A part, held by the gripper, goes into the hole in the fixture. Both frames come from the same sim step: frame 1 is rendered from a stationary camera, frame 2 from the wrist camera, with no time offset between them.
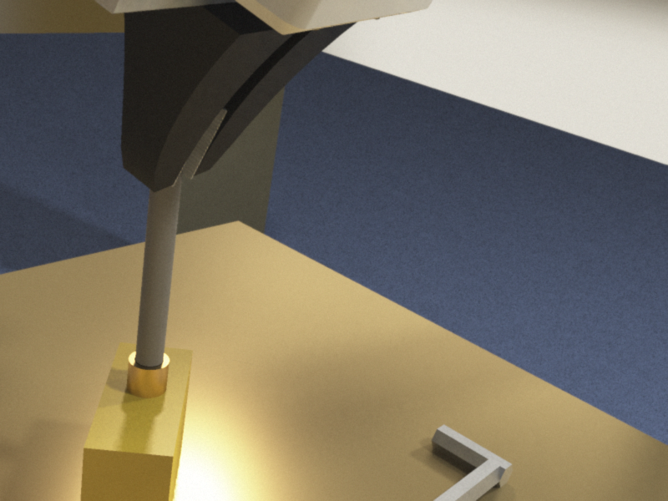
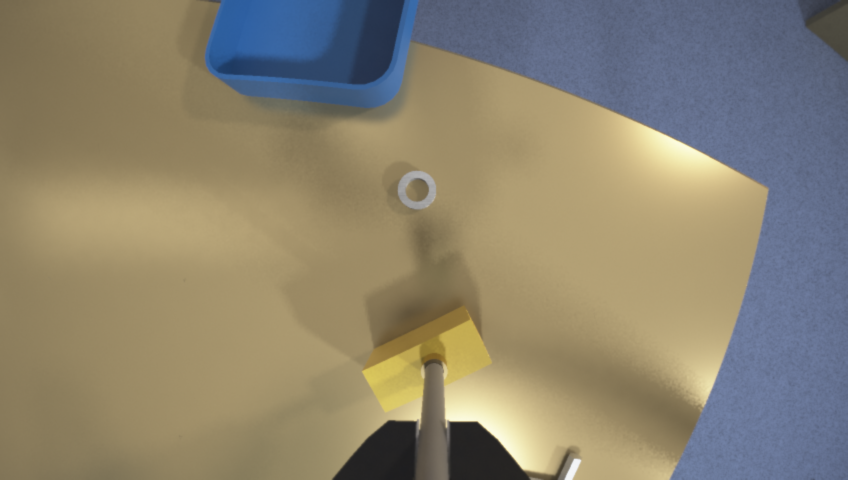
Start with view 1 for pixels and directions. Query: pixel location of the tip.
[149, 359]
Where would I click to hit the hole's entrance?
[149, 359]
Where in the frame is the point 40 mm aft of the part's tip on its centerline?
[161, 227]
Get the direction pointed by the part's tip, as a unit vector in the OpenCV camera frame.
[-0.16, 0.91, 0.39]
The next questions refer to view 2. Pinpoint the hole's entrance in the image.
[434, 371]
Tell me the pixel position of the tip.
[434, 371]
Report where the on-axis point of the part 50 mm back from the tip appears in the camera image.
[433, 422]
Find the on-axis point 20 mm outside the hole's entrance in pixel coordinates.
[434, 388]
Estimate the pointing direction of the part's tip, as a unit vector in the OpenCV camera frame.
[0.03, -0.02, 1.00]
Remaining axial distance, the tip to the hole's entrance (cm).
0.02 cm
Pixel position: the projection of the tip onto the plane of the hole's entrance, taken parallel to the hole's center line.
[434, 371]
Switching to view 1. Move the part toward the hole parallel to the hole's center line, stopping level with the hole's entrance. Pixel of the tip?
[149, 359]
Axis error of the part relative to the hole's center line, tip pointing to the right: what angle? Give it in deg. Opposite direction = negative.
0
